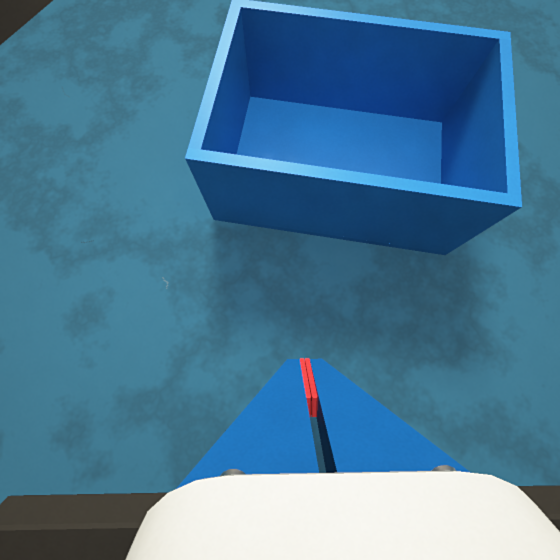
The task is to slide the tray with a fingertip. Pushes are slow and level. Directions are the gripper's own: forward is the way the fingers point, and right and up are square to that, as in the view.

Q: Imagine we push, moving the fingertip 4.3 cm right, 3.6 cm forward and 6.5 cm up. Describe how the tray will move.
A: It slides, and turns counterclockwise by about 25° (seen from above).

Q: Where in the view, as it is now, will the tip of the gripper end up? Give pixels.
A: (395, 189)

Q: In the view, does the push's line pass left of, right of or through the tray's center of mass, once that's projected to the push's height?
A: Right of it

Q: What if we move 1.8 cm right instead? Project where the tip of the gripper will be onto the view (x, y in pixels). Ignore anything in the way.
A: (352, 366)

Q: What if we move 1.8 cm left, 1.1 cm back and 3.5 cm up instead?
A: (249, 283)

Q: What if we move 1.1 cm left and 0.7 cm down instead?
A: (273, 384)
